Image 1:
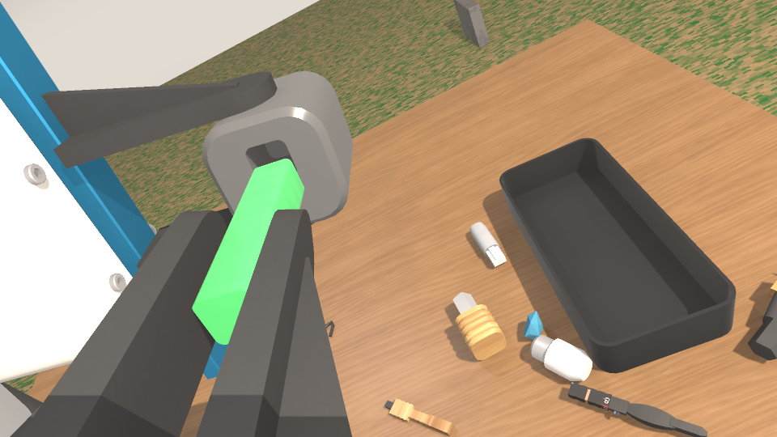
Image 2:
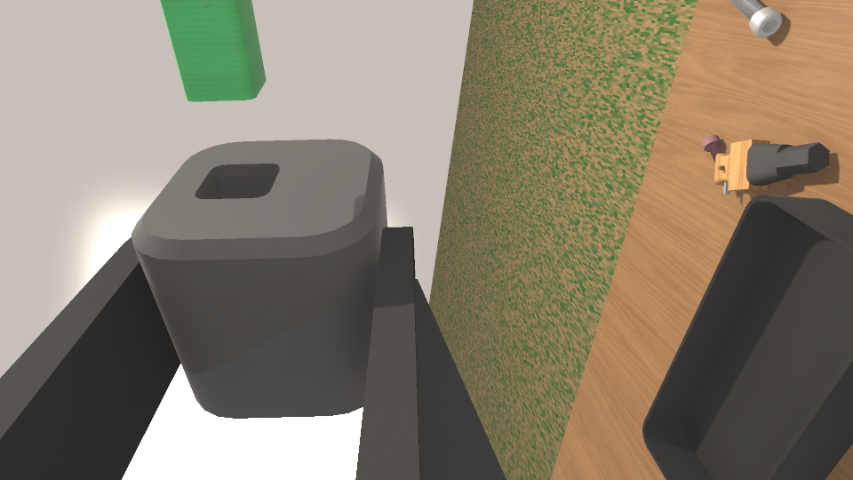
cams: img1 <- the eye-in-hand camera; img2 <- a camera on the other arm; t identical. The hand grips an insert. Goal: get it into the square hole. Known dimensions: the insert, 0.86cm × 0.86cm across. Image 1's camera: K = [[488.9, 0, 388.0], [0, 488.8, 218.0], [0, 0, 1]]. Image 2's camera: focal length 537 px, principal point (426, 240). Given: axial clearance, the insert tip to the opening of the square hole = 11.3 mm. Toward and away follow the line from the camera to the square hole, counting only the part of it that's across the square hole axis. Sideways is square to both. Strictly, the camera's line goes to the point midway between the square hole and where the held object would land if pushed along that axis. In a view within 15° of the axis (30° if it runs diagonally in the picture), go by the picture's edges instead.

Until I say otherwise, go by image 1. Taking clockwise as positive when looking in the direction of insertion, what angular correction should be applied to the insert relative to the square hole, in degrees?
2°
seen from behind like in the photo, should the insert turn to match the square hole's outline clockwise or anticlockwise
clockwise
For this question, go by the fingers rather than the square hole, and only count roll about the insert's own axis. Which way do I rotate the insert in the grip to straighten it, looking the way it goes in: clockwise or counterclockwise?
clockwise
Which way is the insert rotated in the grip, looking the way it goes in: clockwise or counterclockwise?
counterclockwise
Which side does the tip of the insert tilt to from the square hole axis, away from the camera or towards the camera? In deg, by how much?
0°
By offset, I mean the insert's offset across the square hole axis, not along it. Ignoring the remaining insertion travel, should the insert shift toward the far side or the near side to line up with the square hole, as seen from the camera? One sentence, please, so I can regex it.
It should shift toward the far side.
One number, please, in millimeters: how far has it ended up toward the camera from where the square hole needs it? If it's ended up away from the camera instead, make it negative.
+2.7 mm
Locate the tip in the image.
(279, 180)
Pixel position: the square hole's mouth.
(271, 162)
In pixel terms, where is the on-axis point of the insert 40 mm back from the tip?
(233, 313)
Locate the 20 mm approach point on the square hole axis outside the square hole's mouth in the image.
(253, 207)
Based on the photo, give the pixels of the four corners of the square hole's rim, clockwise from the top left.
(242, 149), (283, 138), (299, 175), (260, 186)
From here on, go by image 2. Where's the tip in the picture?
(228, 89)
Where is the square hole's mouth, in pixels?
(239, 180)
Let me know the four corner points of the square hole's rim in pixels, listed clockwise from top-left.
(214, 164), (282, 163), (267, 197), (190, 199)
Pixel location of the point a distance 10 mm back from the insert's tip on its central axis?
(209, 7)
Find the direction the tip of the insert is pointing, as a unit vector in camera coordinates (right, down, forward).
[0.01, 0.82, 0.57]
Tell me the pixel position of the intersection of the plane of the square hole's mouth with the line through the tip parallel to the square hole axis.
(246, 167)
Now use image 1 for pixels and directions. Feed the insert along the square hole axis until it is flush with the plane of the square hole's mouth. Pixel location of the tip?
(287, 158)
